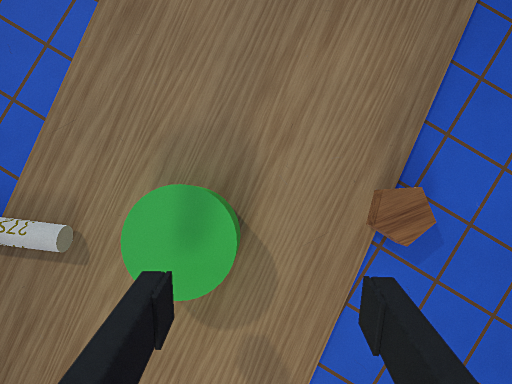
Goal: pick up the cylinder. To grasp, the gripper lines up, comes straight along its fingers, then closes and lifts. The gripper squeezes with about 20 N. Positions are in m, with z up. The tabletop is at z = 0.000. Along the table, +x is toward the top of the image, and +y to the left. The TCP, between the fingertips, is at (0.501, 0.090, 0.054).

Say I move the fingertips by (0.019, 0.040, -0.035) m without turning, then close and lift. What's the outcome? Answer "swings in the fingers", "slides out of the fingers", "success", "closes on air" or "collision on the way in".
success

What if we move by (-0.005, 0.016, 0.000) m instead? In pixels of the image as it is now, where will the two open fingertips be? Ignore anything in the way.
(137, 305) and (323, 310)
